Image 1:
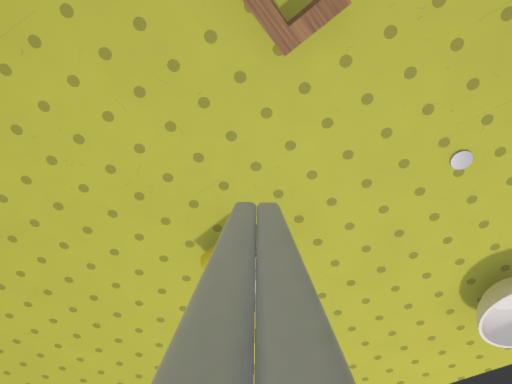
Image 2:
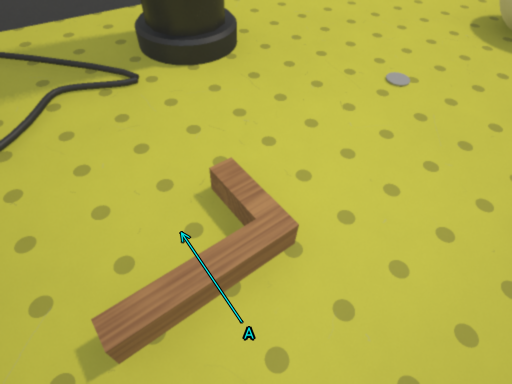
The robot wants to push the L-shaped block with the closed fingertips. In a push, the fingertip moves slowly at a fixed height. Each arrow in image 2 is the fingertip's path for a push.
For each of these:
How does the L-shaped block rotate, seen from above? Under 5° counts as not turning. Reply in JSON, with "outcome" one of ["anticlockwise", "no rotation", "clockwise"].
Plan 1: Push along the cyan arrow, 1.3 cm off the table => {"outcome": "clockwise"}
